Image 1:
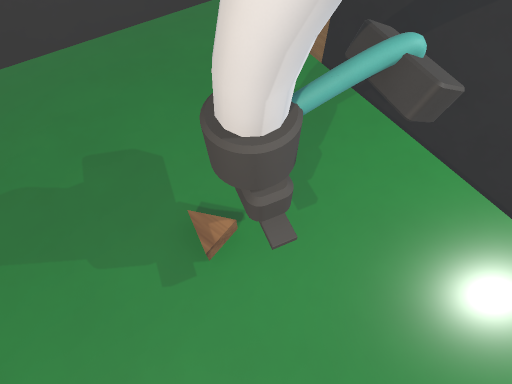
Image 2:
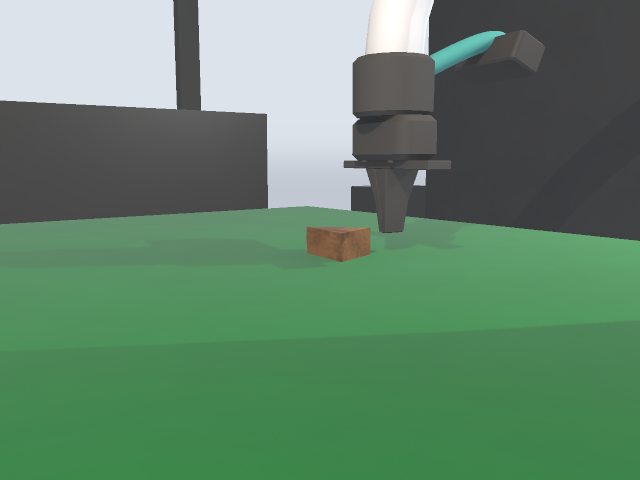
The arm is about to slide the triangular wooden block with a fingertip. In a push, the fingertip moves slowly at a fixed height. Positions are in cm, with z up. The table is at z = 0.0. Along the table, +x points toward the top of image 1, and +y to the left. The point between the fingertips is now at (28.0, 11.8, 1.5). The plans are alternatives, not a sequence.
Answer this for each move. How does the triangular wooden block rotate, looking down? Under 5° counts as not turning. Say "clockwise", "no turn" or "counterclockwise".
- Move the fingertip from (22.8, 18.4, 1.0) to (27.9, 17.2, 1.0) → clockwise
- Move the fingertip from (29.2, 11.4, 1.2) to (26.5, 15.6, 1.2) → clockwise
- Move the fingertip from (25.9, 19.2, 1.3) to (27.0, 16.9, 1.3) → clockwise
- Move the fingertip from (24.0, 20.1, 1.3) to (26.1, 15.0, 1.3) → counterclockwise
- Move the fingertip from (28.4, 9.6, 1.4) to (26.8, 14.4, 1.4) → no turn
